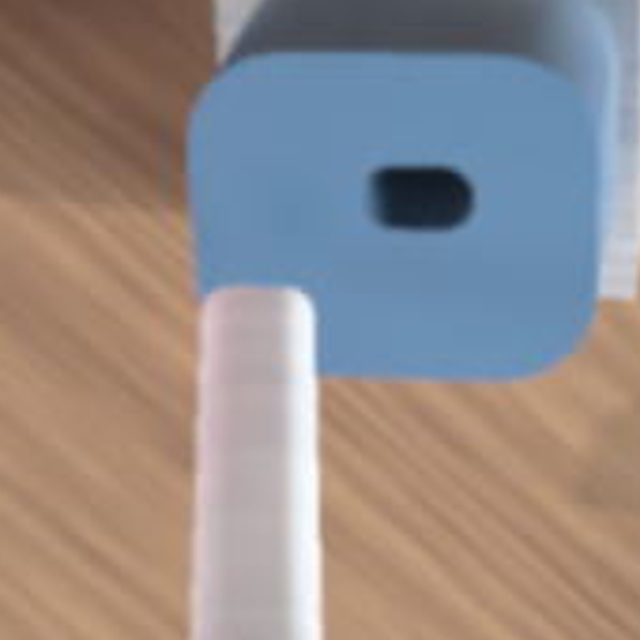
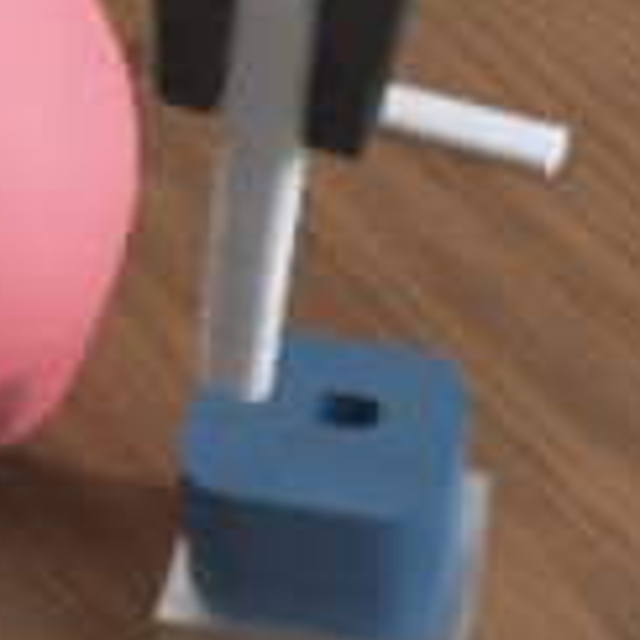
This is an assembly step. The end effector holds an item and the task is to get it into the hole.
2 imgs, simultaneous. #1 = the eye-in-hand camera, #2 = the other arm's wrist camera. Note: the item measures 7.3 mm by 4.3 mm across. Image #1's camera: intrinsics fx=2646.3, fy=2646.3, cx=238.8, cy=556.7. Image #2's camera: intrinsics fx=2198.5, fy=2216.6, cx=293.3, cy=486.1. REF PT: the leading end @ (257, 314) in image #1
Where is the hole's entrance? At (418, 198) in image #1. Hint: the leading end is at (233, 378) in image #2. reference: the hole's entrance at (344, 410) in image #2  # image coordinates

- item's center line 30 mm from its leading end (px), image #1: (255, 605)
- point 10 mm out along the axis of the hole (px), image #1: (398, 253)
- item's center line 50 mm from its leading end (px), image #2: (275, 40)
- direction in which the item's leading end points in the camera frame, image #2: [-0.09, 0.48, 0.87]
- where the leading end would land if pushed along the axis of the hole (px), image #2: (237, 434)
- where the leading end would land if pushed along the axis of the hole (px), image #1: (277, 268)
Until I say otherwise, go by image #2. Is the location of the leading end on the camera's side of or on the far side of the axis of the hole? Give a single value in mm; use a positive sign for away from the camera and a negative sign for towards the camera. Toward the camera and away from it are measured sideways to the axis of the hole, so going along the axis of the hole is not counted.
-2.6
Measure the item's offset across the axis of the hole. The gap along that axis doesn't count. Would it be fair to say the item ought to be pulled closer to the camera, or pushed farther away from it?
pushed
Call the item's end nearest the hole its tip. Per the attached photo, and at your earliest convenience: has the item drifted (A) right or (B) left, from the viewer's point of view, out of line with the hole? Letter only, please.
B
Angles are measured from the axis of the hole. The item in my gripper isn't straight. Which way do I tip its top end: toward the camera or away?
Away from the camera.
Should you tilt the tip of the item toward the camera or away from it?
toward
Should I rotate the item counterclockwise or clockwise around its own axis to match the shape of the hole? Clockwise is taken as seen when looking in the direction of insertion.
counterclockwise
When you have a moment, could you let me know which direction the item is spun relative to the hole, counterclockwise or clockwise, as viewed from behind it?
Clockwise
